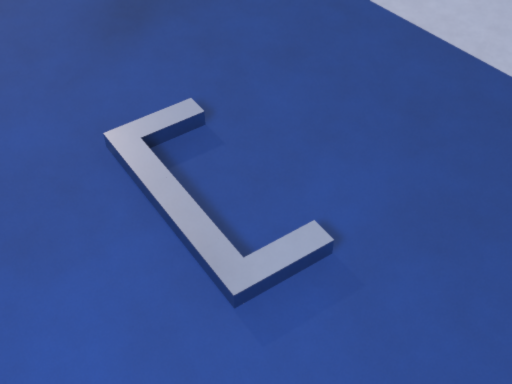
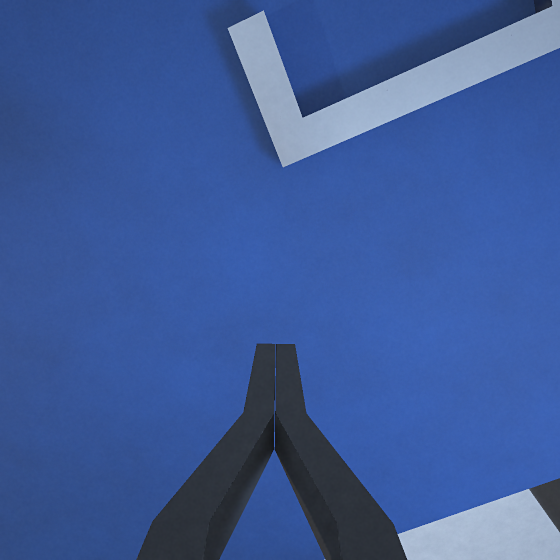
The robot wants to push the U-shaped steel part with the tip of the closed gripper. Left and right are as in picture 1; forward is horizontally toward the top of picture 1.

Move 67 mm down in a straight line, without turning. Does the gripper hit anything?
No
